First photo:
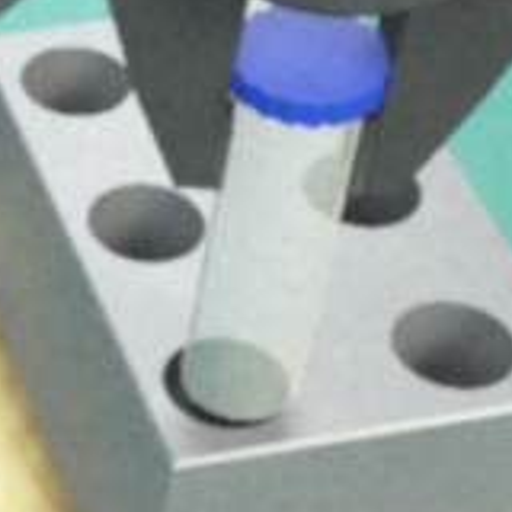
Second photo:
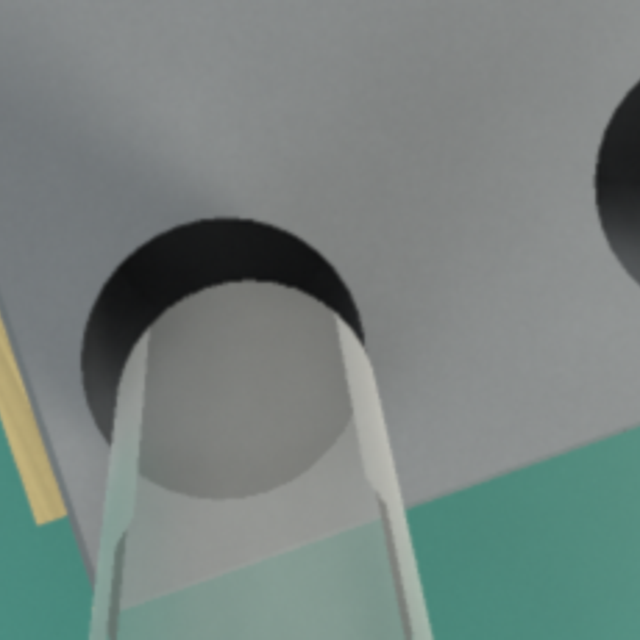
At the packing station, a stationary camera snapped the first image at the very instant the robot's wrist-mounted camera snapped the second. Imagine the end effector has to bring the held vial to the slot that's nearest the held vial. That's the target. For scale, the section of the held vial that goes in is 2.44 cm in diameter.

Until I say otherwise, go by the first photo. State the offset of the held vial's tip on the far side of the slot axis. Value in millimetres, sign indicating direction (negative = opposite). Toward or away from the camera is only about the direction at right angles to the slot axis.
-2.5
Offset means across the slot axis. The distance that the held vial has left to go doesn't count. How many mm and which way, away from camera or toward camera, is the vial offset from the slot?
2.5 mm toward the camera.
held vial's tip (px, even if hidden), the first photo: (239, 381)
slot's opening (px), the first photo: (225, 382)
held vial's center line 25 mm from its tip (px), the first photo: (256, 297)
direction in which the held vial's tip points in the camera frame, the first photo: [0.03, 0.68, 0.73]
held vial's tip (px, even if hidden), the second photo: (247, 406)
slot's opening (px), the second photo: (223, 358)
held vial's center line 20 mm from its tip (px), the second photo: (253, 520)
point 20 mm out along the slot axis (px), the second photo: (226, 462)
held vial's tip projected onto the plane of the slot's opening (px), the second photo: (246, 388)
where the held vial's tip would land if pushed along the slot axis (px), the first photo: (236, 393)
